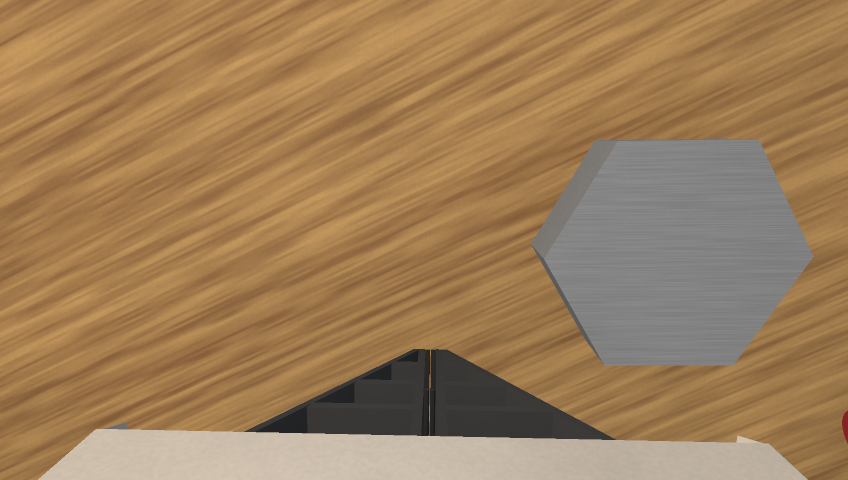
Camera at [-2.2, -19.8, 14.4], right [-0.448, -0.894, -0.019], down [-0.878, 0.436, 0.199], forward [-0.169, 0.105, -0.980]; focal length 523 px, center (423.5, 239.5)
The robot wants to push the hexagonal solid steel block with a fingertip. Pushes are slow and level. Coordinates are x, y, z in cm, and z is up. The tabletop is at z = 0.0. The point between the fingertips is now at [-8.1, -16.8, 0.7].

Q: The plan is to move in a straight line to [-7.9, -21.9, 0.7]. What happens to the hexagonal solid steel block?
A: It slides along with almost no turn.

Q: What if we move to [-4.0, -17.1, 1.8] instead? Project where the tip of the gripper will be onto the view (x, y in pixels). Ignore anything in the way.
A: [368, 250]

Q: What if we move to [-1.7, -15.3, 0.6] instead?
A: [272, 193]
